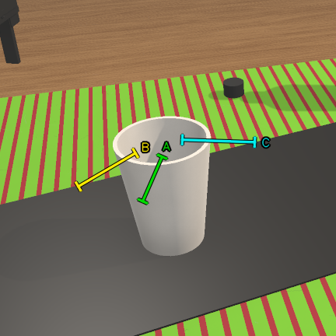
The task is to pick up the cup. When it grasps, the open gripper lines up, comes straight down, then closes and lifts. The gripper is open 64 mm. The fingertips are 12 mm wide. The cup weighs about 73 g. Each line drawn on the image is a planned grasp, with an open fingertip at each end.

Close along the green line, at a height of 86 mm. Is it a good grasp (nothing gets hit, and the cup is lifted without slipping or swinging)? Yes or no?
Yes
